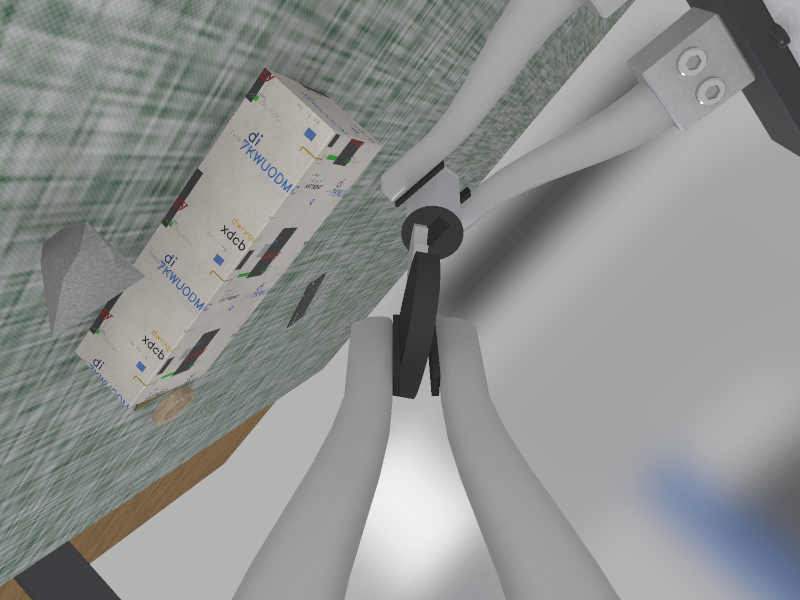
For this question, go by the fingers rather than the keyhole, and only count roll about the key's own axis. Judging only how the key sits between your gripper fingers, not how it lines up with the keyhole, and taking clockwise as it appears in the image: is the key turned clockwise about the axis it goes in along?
Yes
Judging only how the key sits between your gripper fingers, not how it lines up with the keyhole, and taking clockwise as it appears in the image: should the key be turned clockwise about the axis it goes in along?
No
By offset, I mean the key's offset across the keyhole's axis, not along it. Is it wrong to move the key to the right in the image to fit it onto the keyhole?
No
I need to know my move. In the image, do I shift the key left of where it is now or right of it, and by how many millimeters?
Right of it, 2.9 mm
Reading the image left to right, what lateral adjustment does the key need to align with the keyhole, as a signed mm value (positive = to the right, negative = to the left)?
+2.9 mm
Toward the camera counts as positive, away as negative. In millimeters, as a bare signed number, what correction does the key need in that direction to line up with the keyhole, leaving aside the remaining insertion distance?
-2.3
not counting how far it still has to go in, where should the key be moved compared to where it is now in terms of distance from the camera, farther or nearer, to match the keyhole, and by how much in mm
farther, 2.3 mm
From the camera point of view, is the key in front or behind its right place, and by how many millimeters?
In front, 2.3 mm
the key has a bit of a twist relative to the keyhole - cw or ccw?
ccw
